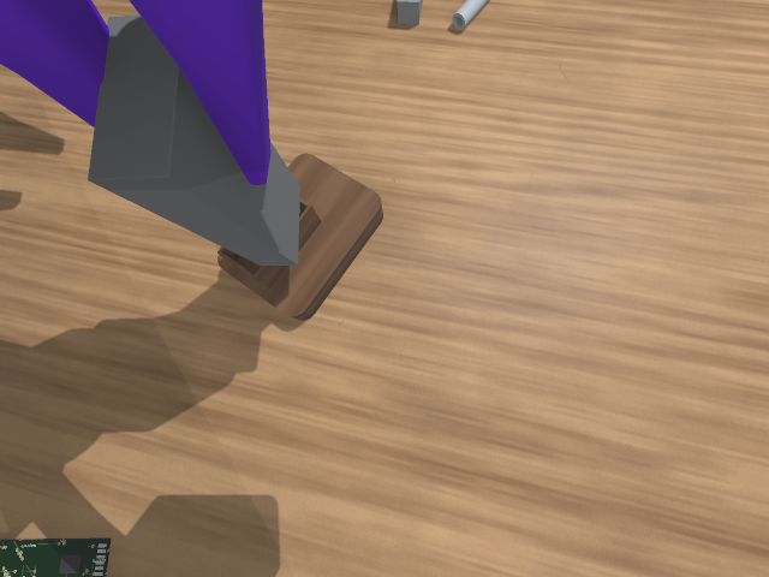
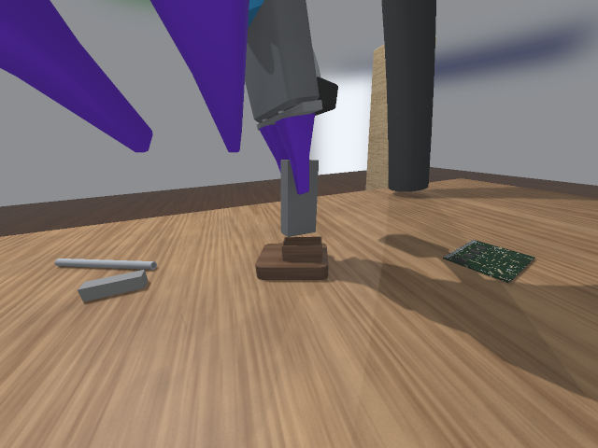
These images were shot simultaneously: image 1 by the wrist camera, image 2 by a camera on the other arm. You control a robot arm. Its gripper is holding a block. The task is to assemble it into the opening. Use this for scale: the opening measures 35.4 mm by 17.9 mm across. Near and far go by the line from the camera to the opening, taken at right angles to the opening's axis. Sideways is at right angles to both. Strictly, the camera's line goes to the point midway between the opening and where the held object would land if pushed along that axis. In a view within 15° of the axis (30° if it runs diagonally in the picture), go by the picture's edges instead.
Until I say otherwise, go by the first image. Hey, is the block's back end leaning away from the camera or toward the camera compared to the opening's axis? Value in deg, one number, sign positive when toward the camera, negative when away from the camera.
5

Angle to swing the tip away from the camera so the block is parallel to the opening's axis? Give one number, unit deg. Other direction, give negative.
-5

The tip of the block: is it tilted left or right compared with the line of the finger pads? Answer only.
right

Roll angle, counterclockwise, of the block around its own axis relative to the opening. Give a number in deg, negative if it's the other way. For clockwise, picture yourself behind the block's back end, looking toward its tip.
35

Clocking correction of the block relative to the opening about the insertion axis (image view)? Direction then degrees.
CW 35 deg

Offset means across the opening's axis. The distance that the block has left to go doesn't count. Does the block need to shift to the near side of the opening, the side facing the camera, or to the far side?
far

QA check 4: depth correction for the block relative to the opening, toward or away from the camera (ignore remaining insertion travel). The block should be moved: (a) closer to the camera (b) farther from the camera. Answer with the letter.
b
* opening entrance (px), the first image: (264, 228)
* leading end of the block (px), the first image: (281, 225)
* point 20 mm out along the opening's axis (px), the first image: (240, 205)
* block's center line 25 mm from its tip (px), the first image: (252, 198)
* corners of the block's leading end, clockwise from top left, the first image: (264, 187), (300, 186), (298, 265), (261, 266)
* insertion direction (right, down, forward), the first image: [0.07, 0.23, 0.97]
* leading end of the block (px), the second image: (298, 232)
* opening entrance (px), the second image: (302, 241)
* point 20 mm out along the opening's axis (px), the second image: (301, 221)
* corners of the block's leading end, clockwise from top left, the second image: (281, 232), (308, 228), (315, 232), (287, 237)
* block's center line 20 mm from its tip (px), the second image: (298, 213)
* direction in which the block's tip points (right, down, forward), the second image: [-0.02, 0.96, 0.29]
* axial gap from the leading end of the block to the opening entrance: 6 mm
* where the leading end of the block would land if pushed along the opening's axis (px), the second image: (298, 237)
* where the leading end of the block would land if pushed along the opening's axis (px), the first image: (286, 231)

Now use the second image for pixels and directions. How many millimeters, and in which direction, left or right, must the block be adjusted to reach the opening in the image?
3 mm, right

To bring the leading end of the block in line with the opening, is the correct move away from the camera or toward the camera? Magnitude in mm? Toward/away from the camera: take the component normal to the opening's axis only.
9 mm toward

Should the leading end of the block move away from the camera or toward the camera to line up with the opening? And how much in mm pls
9 mm toward

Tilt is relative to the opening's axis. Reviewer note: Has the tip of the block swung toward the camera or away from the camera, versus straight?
The tip has swung 4° toward the camera.

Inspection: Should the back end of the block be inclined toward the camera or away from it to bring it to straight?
The back end should be inclined 4° toward the camera.
